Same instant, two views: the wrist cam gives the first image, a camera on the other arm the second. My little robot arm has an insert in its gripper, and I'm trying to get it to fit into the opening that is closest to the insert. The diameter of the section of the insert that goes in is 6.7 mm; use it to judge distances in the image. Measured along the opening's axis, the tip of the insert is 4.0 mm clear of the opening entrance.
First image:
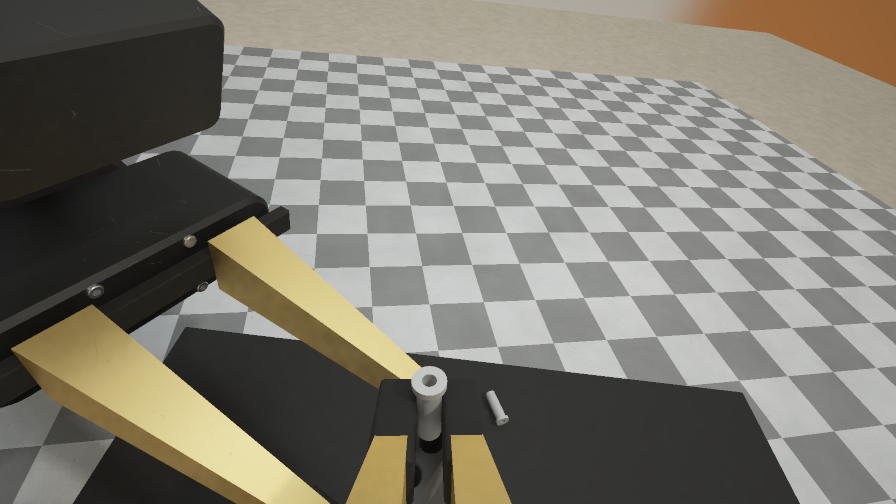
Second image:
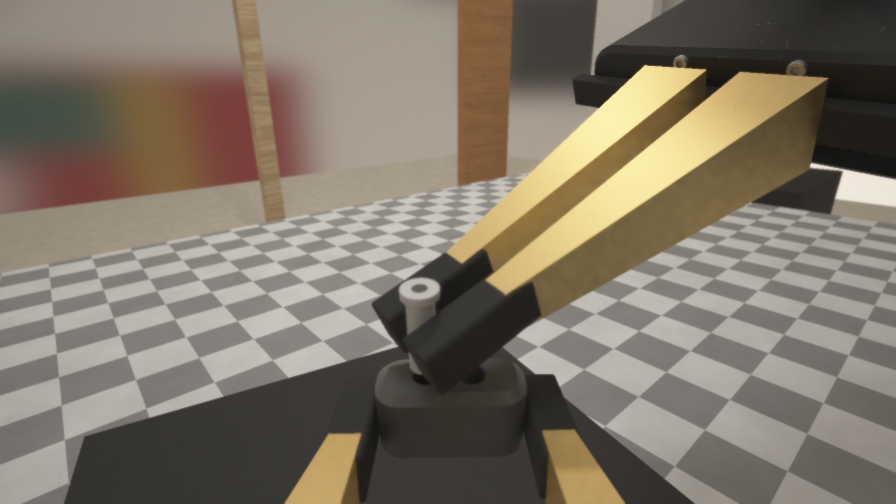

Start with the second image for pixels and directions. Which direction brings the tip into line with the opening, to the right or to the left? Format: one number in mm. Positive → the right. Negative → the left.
1
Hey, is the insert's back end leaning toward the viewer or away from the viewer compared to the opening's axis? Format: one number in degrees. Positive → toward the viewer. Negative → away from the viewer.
0
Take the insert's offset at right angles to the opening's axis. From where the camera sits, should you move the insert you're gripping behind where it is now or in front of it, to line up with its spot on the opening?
Behind
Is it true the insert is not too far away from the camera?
Yes
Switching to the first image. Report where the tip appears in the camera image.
(429, 429)
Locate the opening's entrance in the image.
(431, 441)
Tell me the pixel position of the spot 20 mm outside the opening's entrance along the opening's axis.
(431, 398)
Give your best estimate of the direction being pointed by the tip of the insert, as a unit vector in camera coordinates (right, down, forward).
[-0.03, 0.80, 0.60]
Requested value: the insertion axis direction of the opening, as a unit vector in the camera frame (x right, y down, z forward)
[-0.03, 0.80, 0.60]
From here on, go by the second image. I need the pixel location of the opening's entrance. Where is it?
(426, 374)
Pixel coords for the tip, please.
(423, 364)
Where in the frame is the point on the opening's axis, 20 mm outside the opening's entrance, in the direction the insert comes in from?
(423, 308)
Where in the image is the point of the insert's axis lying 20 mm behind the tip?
(419, 296)
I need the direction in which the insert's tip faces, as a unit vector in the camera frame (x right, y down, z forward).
[0.02, 0.89, 0.45]
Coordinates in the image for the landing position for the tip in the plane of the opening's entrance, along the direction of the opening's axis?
(424, 377)
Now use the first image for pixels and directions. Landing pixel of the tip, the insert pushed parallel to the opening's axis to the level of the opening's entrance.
(429, 437)
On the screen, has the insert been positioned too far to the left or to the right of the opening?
It has been positioned too far to the left.
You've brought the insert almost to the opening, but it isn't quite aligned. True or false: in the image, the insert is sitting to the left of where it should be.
True
